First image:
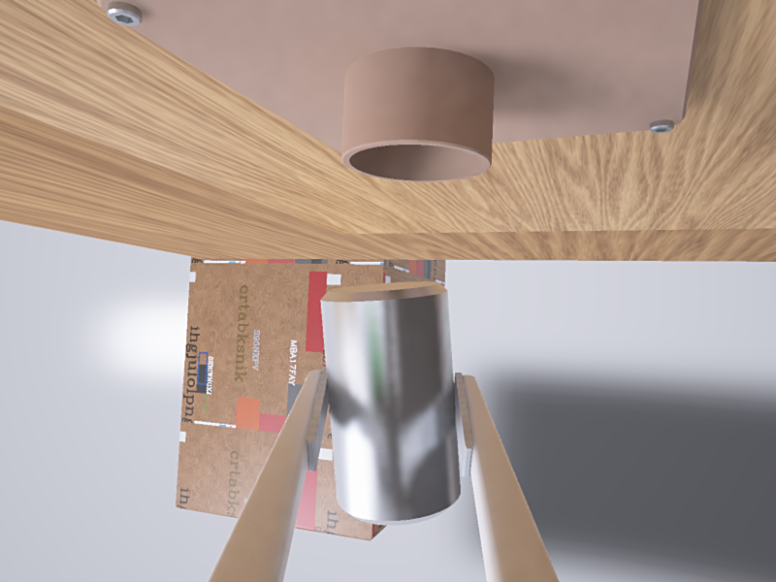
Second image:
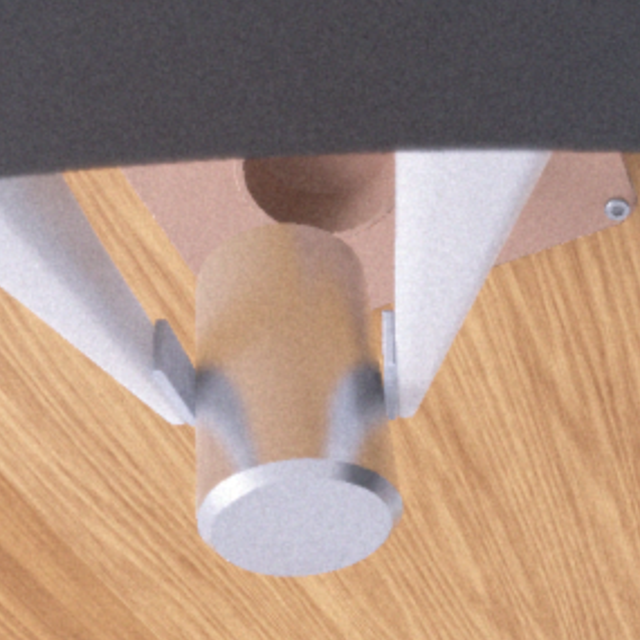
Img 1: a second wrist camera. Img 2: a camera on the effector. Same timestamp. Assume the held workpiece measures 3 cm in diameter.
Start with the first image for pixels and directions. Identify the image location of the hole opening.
[416, 164]

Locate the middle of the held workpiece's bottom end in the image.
[383, 286]

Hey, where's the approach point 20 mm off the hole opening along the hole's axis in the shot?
[412, 252]

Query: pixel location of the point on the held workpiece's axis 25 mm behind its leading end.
[391, 390]

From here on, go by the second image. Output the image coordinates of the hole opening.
[320, 169]

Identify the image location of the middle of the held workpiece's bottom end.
[280, 281]

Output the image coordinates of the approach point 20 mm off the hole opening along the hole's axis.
[315, 224]

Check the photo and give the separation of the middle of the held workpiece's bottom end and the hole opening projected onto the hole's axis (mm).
27.7 mm

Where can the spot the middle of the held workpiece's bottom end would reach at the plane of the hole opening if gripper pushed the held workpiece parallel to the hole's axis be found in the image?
[290, 200]

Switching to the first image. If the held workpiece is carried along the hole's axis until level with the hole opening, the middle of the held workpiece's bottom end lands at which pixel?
[388, 171]

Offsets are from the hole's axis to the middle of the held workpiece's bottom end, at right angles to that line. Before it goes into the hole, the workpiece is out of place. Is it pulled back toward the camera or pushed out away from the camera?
Pushed out

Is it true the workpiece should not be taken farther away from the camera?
Yes

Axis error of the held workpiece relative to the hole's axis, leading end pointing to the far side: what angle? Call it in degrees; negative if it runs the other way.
-8

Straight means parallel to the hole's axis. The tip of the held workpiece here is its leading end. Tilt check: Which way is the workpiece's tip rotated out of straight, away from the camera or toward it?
The tip is rotated 8° toward the camera.

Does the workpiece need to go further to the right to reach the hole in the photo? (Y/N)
Y

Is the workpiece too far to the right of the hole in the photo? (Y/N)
N

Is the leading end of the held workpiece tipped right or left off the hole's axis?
left

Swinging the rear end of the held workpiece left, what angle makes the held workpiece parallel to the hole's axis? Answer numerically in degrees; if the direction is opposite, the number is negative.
7

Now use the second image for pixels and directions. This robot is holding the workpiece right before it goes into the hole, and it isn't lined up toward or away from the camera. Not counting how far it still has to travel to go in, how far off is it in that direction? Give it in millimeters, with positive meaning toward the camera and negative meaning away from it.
-7.7 mm

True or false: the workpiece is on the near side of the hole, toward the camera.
False

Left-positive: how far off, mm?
5.1 mm

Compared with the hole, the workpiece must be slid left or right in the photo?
Right
